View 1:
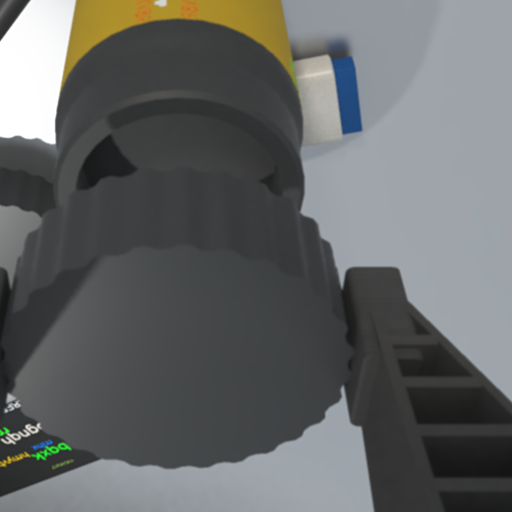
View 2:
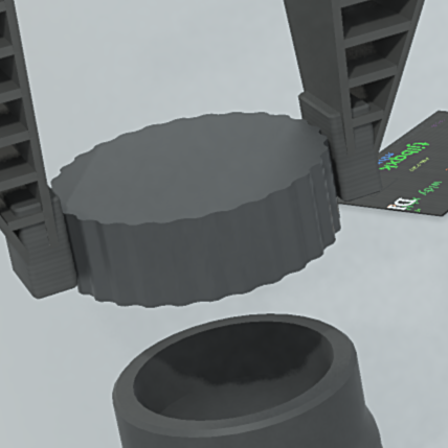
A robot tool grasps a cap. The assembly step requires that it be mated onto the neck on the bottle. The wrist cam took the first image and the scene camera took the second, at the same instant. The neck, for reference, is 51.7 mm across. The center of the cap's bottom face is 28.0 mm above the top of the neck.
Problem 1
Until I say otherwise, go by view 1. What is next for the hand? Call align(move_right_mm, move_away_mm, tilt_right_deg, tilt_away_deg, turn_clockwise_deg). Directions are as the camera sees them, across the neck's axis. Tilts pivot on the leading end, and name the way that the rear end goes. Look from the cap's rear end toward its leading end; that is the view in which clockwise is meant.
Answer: align(0.5, 2.5, 0, 0, 0)
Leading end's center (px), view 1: [176, 291]
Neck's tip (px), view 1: [179, 198]
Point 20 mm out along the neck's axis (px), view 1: [179, 268]
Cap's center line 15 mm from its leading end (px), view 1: [176, 358]
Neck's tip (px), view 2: [233, 368]
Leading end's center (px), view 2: [203, 243]
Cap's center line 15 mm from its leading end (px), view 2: [190, 176]
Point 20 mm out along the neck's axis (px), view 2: [216, 282]
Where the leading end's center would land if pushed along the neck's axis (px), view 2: [226, 364]
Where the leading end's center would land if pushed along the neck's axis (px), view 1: [176, 188]
